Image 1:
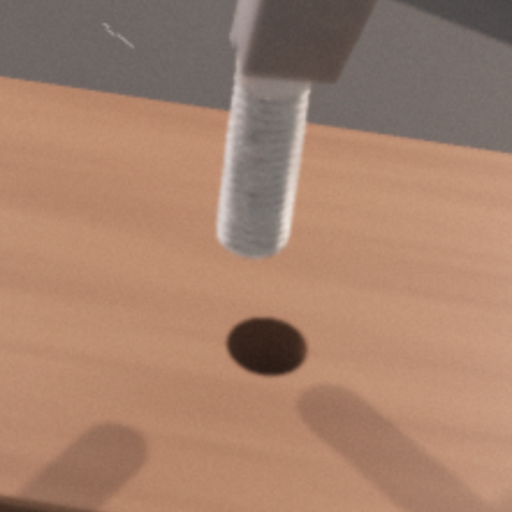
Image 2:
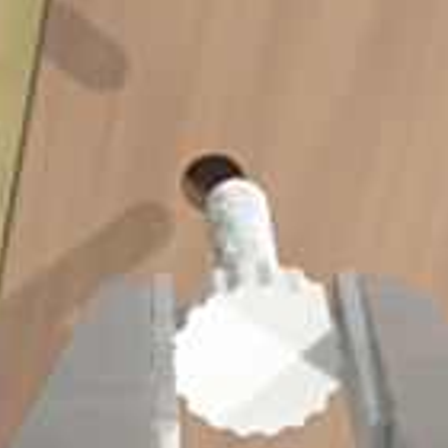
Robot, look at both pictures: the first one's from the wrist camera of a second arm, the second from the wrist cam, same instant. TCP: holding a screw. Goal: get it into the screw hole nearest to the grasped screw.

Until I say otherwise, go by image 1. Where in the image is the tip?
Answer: [251, 235]

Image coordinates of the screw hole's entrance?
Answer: [267, 346]

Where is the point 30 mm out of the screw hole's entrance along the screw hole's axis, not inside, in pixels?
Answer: [319, 6]

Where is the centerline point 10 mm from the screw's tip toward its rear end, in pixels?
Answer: [266, 125]

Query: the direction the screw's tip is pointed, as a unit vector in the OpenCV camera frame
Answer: [-0.04, 0.75, 0.66]

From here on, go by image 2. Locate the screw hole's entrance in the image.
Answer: [213, 184]

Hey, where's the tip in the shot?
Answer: [236, 205]

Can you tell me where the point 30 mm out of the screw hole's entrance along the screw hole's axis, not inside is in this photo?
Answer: [233, 338]

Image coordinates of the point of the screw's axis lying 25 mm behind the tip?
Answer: [255, 342]

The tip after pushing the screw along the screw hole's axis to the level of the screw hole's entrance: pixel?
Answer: [229, 164]

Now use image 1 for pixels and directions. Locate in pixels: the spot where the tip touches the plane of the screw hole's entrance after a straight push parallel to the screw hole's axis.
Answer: [238, 331]

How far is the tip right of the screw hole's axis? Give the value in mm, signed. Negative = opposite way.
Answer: -2.2

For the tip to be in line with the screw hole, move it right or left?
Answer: right

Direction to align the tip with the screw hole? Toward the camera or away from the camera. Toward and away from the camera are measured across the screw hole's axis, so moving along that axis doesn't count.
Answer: toward

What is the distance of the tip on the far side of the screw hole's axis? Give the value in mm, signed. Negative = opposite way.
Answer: 1.1
